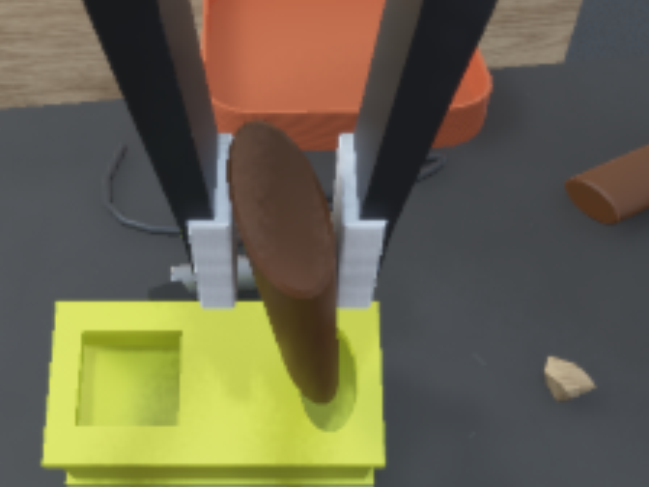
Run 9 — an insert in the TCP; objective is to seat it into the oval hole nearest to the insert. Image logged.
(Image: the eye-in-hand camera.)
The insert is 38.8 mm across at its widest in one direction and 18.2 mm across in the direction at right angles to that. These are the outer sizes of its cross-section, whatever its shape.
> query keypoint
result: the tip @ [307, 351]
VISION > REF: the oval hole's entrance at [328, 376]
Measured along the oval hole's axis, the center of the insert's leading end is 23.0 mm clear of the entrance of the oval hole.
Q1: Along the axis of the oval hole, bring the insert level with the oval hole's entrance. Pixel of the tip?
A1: [305, 375]

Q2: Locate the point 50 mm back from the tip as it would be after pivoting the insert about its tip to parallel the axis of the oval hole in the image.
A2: [314, 281]

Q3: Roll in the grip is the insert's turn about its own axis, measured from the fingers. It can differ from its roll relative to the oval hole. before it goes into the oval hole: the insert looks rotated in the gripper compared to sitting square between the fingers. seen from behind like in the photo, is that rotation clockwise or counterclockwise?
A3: counterclockwise

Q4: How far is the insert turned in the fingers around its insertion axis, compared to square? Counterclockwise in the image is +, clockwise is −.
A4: 18.8°

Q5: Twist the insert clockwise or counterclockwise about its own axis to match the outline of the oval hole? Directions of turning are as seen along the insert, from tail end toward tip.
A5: Clockwise

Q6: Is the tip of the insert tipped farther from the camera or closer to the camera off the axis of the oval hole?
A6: Farther

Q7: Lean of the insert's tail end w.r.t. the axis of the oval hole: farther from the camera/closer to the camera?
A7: Closer

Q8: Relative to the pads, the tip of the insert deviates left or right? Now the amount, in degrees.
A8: Right, 5.1 deg
